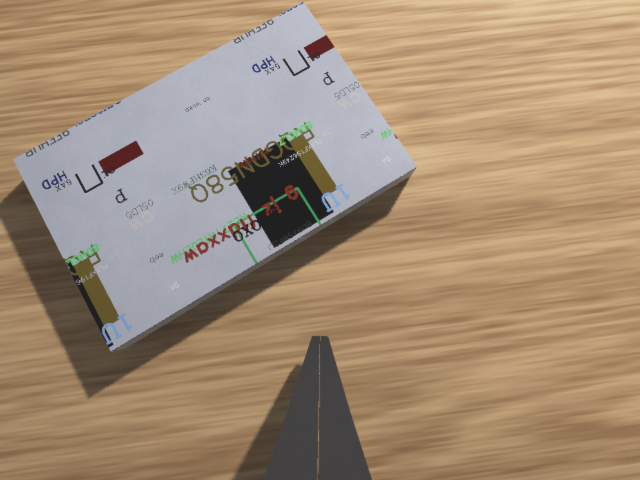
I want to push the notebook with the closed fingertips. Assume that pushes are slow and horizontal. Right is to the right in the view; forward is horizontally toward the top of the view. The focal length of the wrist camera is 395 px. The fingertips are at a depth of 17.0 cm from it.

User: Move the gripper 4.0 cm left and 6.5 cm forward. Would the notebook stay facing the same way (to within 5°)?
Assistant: Yes.
